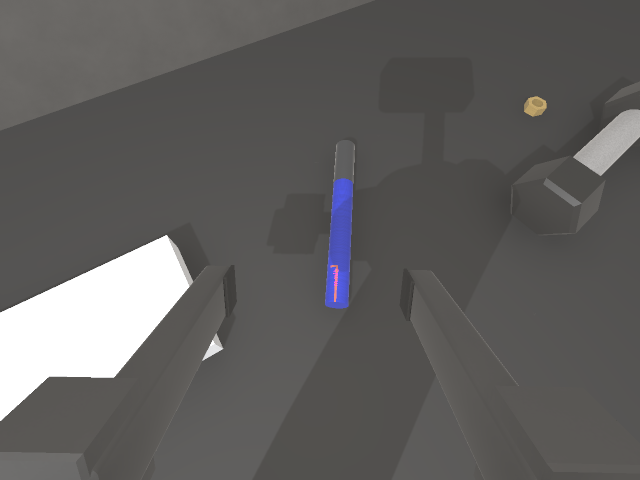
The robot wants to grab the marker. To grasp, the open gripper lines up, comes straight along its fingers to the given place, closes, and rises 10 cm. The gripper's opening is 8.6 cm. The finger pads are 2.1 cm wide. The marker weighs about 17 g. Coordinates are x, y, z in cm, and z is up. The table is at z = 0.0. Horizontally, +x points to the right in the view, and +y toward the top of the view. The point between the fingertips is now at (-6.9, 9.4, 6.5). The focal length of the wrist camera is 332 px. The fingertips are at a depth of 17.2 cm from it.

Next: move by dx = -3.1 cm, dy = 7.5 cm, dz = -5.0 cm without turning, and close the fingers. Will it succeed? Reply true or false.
false

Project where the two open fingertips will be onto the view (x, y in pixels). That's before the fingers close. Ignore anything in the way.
(220, 209) and (334, 211)
